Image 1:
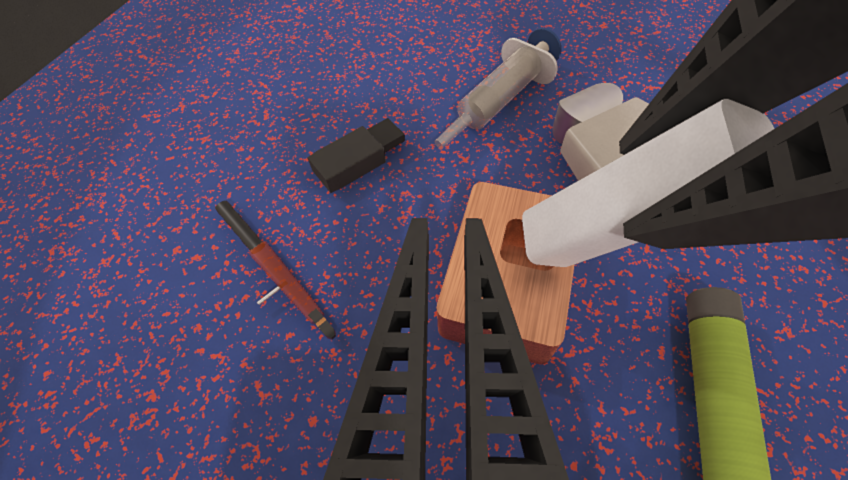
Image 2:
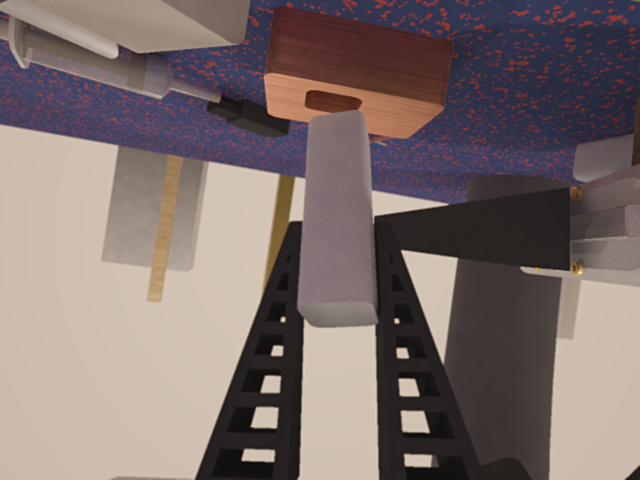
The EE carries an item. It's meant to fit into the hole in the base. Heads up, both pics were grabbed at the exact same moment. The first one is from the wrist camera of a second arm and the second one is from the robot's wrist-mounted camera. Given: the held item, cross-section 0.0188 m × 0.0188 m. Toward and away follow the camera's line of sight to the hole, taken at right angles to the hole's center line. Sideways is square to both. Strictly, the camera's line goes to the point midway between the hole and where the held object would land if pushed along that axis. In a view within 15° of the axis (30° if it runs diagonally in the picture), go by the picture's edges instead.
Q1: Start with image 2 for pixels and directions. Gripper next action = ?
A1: Swing the item's tail end 5.3 degrees left and 30.1 degrees farther from the camera, pivoting on its tip. Turn it 21.5 degrees clockwise, as seen from its tail end. Shift the item 0.42 cm left and 0.41 cm farther from the camera. Then guide it straight in.
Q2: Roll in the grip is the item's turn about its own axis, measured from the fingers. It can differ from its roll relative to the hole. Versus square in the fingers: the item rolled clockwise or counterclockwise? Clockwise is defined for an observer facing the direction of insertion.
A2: Counterclockwise
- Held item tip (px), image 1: [547, 238]
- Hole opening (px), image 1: [529, 243]
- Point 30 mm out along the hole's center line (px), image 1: [545, 192]
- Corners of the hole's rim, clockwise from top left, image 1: [508, 216], [560, 227], [553, 273], [497, 260]
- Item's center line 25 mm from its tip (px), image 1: [606, 211]
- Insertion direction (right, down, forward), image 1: [0.05, 0.52, 0.85]
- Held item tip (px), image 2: [339, 134]
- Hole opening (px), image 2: [332, 103]
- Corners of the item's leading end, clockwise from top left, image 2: [306, 117], [363, 108], [370, 149], [319, 156]
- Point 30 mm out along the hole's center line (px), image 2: [319, 188]
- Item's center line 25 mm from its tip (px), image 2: [339, 192]
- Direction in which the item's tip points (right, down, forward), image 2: [0.03, -0.86, 0.51]
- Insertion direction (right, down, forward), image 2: [0.14, -0.99, 0.01]
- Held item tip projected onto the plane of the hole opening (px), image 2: [344, 101]
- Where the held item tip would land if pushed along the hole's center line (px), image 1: [540, 255]
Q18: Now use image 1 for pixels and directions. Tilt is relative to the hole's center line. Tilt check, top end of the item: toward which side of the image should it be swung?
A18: Left
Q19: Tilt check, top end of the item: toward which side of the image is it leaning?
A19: Right
